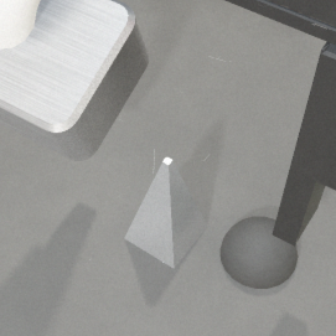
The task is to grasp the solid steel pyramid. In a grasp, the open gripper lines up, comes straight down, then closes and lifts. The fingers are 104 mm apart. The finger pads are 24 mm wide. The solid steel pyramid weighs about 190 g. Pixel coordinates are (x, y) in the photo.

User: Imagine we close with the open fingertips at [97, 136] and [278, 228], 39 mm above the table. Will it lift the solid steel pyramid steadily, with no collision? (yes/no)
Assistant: yes
